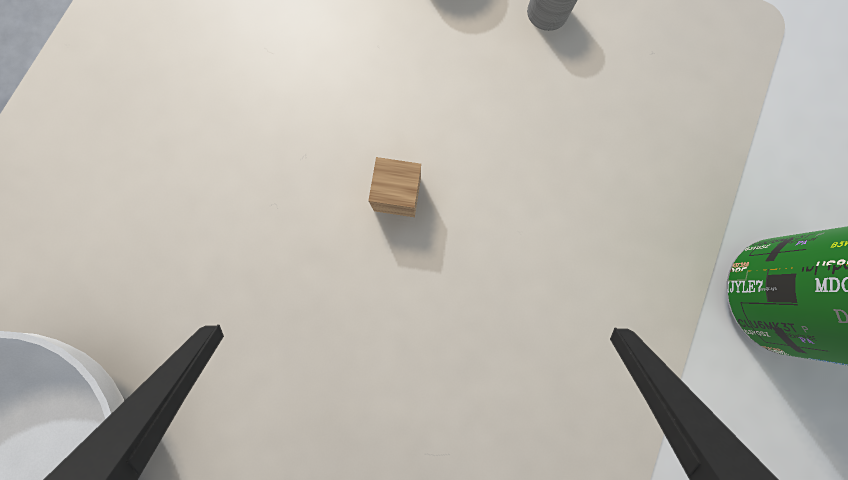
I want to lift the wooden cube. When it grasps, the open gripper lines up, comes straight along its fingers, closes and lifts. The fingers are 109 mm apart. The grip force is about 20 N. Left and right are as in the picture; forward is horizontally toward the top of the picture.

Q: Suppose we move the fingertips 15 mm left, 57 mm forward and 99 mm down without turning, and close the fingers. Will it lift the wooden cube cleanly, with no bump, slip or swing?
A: No

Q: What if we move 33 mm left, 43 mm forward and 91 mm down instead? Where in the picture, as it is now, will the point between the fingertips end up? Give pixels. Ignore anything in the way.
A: (359, 232)

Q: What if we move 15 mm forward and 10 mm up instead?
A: (416, 278)

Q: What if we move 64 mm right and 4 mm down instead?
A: (636, 329)

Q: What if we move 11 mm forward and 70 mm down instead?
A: (418, 293)
